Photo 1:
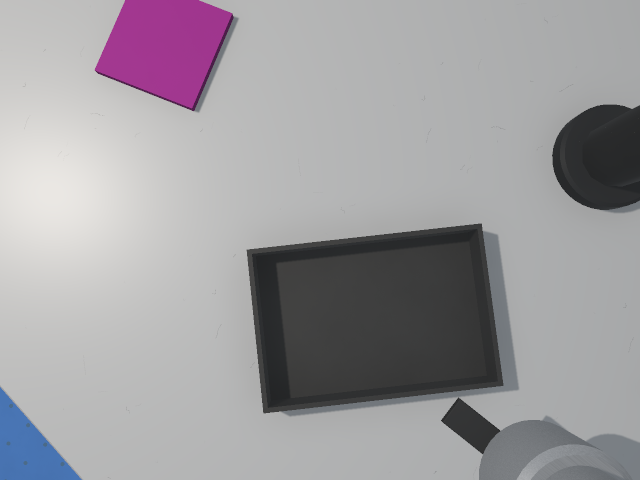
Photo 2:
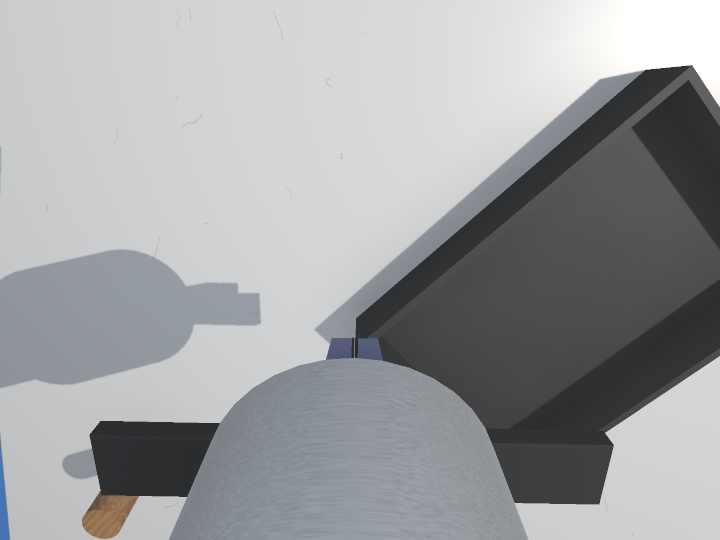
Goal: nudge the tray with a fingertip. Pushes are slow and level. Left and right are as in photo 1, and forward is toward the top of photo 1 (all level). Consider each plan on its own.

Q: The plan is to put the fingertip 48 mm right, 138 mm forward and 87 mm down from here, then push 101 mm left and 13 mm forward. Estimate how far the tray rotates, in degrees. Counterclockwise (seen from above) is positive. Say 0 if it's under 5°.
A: 25

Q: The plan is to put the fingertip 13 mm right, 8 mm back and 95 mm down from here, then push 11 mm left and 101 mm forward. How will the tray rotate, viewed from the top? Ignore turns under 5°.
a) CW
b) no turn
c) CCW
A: c

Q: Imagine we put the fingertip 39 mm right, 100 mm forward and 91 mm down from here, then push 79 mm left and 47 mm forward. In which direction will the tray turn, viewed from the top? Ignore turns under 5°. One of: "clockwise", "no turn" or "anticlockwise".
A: anticlockwise

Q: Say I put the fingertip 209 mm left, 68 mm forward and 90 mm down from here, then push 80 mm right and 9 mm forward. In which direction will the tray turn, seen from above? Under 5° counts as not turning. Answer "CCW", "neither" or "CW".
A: neither

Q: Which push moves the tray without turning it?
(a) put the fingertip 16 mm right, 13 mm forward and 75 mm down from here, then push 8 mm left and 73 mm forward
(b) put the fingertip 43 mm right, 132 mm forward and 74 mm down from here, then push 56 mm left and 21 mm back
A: (b)

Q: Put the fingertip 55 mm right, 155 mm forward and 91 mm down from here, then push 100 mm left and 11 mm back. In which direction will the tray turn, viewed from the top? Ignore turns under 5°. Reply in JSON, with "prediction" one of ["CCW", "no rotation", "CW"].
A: {"prediction": "CCW"}

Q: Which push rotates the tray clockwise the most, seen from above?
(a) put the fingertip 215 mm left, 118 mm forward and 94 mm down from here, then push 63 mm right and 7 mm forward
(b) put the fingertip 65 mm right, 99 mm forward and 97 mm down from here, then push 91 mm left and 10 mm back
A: (a)

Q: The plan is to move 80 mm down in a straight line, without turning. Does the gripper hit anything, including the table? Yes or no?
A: No
